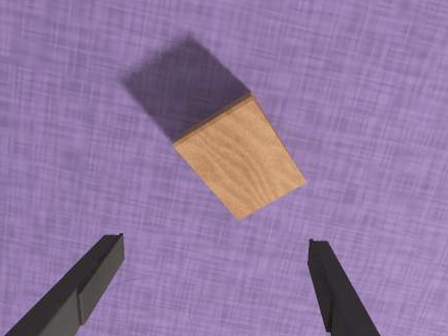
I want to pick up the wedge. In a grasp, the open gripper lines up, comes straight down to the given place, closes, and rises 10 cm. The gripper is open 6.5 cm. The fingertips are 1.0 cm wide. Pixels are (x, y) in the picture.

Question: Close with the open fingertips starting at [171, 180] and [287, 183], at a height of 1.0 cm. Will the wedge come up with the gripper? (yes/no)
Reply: no
